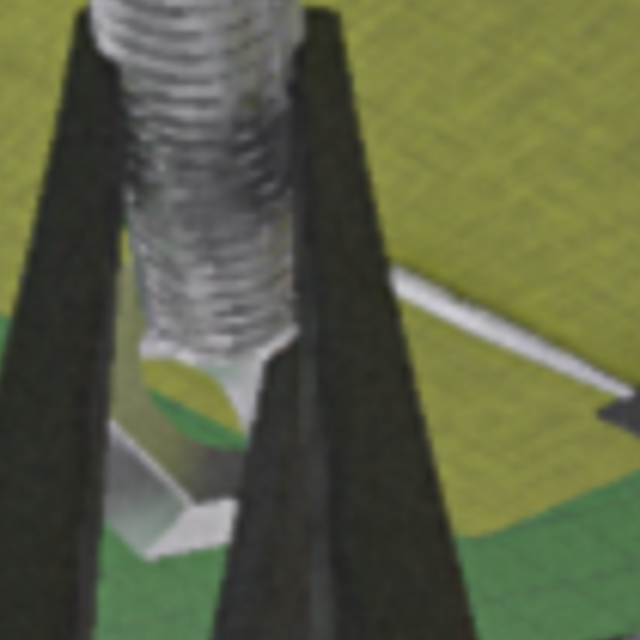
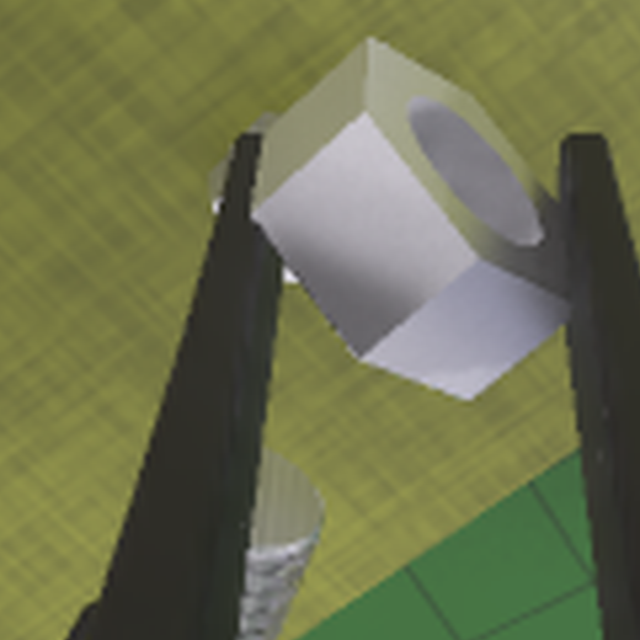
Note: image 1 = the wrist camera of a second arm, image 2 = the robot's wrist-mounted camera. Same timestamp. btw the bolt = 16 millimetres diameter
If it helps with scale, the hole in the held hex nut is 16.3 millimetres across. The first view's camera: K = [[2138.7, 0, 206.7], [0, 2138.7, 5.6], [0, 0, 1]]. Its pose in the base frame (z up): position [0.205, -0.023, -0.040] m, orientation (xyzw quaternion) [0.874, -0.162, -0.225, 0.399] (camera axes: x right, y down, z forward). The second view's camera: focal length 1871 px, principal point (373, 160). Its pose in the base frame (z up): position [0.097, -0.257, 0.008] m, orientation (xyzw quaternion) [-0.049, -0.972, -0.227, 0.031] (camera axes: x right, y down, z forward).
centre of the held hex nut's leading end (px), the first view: (218, 370)
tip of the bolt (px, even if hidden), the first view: (227, 292)
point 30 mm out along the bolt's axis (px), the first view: (246, 462)
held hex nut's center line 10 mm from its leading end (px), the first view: (182, 413)
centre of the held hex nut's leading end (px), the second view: (362, 266)
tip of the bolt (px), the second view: (244, 490)
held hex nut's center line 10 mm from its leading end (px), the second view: (444, 196)
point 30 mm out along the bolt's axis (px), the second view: (353, 215)
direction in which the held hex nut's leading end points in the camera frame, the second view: [-0.70, 0.62, 0.34]
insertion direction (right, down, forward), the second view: [-0.33, 0.84, 0.44]
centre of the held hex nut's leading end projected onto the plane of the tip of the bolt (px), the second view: (283, 463)
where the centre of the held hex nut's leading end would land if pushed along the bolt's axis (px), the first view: (202, 237)

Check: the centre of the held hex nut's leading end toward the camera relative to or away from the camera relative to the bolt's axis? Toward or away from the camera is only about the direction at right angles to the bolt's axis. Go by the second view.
away

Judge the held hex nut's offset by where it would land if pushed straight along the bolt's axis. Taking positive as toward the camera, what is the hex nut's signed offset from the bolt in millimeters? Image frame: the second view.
-5.9 mm

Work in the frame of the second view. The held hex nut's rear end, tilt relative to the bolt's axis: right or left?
right

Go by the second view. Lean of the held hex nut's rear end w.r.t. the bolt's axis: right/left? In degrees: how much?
right, 25.1°

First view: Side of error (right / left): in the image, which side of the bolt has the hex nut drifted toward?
Left

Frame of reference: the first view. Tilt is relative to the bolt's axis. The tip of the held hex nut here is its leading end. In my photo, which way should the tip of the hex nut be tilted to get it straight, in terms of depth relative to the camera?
Away from the camera

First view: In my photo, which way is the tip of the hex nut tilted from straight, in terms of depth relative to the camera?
Toward the camera

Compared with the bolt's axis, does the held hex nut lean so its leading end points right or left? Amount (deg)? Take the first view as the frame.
right, 24.5°

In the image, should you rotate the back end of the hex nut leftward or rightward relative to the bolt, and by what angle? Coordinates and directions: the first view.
Rightward, 24.5°
